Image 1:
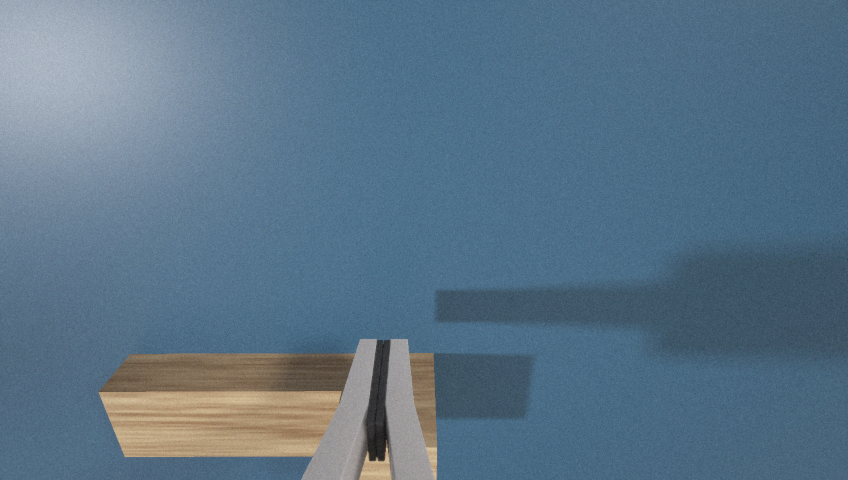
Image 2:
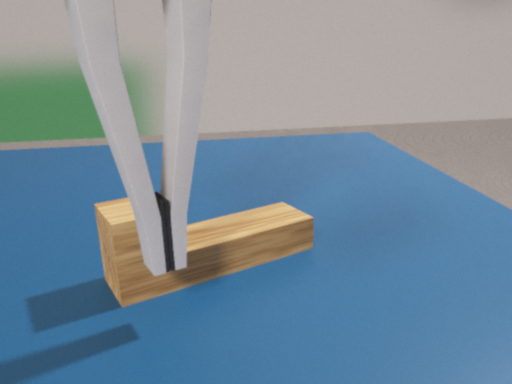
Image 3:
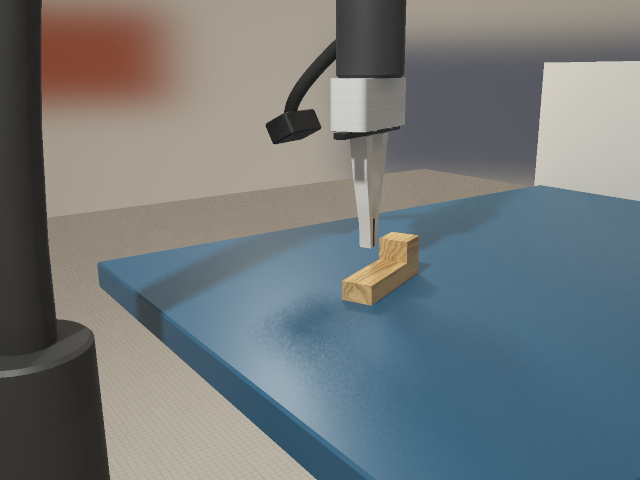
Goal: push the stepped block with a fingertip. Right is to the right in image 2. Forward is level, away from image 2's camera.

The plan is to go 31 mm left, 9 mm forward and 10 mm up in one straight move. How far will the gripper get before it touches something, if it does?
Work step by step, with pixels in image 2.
Path of the gripper's tip: (165, 265) to (91, 233)
Height above the table: 25 mm to 35 mm
After 19 mm, a finger hits the stepped block at (133, 219).
Answer: About 19 mm
